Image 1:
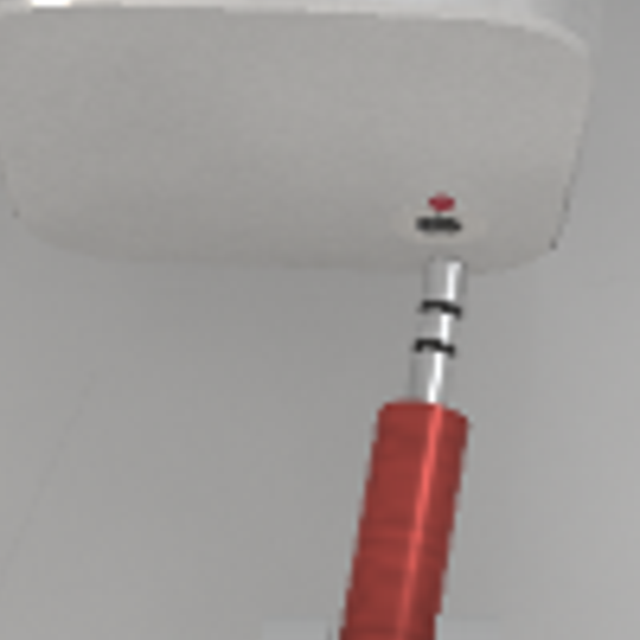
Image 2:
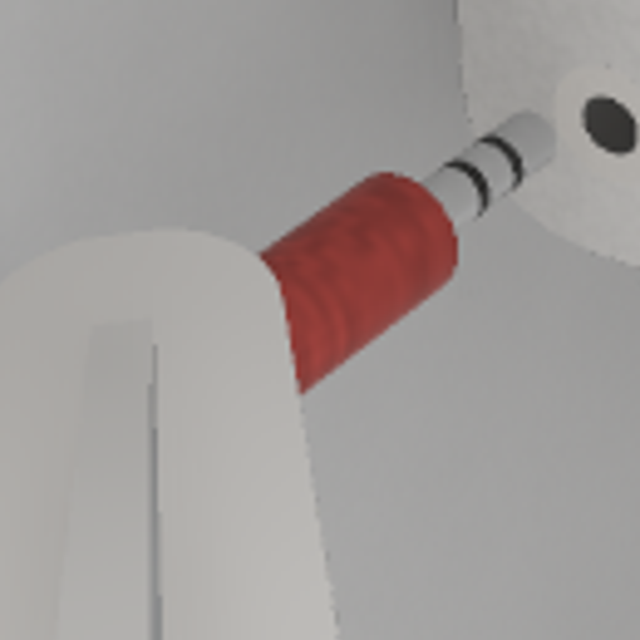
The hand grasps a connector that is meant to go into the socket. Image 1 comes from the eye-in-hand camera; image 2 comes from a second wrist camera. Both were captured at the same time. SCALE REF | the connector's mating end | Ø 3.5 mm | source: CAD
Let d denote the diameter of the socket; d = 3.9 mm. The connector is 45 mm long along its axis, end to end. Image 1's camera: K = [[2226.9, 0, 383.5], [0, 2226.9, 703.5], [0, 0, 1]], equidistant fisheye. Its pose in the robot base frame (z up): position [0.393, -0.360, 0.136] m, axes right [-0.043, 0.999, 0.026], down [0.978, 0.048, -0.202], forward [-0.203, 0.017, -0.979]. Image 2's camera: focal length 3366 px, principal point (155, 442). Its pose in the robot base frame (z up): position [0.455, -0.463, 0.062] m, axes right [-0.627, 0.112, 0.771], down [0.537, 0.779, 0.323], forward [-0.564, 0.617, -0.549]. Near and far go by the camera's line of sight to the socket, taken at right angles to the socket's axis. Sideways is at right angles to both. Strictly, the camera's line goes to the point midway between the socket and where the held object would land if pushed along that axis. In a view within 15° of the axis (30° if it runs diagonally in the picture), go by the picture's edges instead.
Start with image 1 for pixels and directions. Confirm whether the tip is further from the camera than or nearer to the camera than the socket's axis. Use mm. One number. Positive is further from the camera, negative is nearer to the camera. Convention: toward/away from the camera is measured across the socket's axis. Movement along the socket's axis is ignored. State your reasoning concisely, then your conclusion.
Image 1: tip at (449, 263), socket at (439, 225)
Image 2: tip at (536, 135), socket at (610, 125)
Let g be the gap along the axis, d the offset away from image 1's camera, and s the offset to the right in image 1
s ≈ 0.9 mm
In image 1 it looks 3.2 mm out along the axis: 0.91 g + 0.41 d = 3.2
In image 2 it looks -2.4 mm across the axis (down is positive): -0.74 d + 0.68 s = -2.4
Solving: g = 1.7 mm, d = 4.1 mm
Answer: 4.1
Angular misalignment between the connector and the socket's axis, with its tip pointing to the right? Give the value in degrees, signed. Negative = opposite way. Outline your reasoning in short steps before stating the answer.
Tip at (449, 263)
30 mm back along its center line: (392, 606)
If it were straight, that would be at (435, 614)
The difference has a component of 43.3 px to the left
At about 12.7 px/mm, that's 43.3 / 12.7 = 3.4 mm
Its rear end leans asin(3.4 / 30) = 7° that way, so its tip points to the right
Answer: 7
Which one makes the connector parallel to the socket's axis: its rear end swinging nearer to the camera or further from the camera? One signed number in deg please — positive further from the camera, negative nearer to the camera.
2
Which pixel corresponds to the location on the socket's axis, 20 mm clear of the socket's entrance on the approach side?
(430, 457)
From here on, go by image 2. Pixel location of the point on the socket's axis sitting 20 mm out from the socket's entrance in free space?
(408, 302)
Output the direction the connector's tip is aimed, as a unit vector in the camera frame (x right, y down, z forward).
[0.61, -0.45, 0.65]
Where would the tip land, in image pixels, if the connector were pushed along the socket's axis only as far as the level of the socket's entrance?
(552, 121)
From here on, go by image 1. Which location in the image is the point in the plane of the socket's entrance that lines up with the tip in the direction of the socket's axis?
(449, 245)
